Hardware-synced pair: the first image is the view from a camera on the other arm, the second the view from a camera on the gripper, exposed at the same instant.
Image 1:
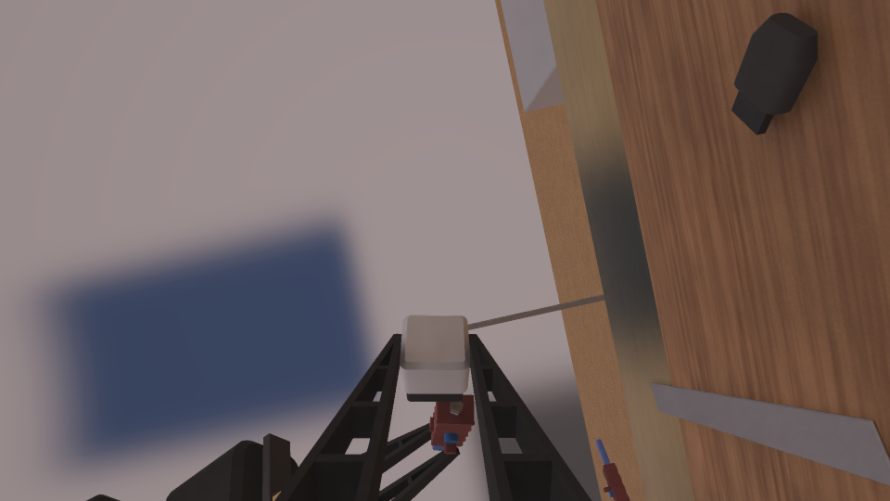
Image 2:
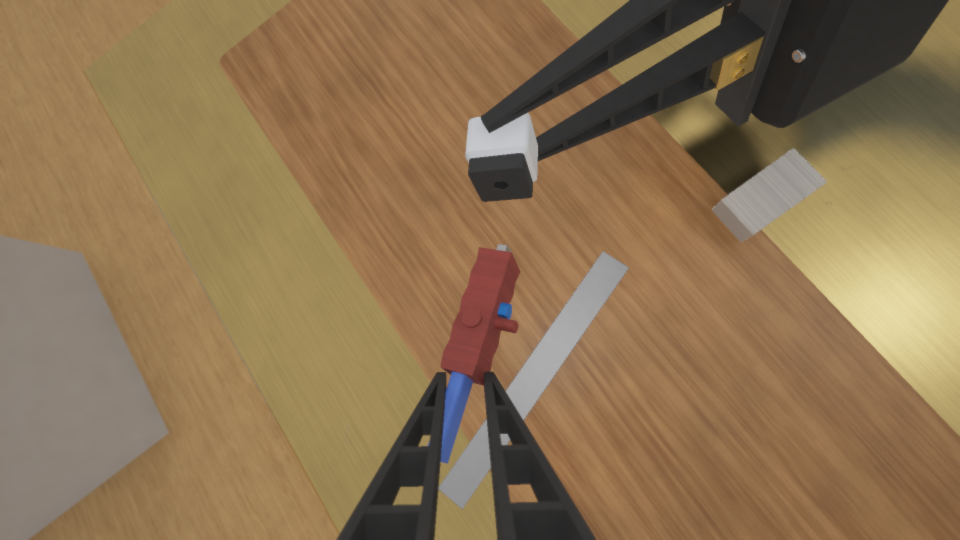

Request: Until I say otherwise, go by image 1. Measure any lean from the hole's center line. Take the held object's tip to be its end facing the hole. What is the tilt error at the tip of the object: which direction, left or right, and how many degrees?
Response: Right, 4°
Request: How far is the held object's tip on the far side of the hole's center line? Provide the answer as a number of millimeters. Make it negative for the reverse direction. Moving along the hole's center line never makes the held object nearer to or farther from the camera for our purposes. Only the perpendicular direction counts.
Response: +0.4
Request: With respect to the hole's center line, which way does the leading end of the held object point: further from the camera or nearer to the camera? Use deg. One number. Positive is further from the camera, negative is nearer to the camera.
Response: -13
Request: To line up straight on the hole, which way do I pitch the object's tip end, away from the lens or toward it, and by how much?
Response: Away from the lens, 13°
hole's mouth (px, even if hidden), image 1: x=434, y=377
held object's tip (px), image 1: x=457, y=405
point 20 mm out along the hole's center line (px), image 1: x=434, y=404
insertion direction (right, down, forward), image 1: [0.02, -0.75, -0.66]
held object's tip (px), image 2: x=504, y=247
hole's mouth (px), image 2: x=501, y=185
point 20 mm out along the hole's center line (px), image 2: x=498, y=235
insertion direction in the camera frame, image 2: [0.07, -0.93, 0.37]
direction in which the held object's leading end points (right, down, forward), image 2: [0.30, -0.89, 0.36]
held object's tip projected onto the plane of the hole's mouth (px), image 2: x=506, y=198
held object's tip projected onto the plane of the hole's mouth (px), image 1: x=459, y=377
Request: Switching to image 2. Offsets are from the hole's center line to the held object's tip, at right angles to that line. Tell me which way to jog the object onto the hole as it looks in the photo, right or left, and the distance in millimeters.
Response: Left, 2.3 millimeters
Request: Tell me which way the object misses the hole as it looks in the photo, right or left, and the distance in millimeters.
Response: Right, 2.3 millimeters
